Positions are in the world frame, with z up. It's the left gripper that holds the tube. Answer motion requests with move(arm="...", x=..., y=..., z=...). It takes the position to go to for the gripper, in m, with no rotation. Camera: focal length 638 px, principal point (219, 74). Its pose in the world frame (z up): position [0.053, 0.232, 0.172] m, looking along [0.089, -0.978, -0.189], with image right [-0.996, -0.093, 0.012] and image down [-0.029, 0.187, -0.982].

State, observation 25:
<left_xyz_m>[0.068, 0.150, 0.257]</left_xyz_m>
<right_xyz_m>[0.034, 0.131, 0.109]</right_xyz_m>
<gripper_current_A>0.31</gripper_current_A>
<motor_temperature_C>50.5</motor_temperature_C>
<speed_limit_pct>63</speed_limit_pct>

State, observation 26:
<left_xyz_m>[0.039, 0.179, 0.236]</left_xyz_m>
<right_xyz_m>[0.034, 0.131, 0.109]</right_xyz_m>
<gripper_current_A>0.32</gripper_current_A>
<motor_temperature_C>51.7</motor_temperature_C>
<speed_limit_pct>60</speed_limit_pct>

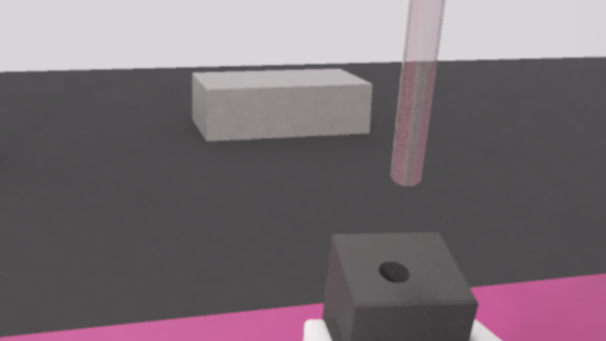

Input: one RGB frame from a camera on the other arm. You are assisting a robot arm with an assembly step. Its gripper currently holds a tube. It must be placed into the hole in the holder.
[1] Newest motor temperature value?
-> 51.7 C

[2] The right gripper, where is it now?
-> [0.034, 0.131, 0.109]

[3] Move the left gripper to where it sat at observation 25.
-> move(arm="left", x=0.068, y=0.150, z=0.257)

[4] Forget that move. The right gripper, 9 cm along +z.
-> move(arm="right", x=0.034, y=0.131, z=0.199)
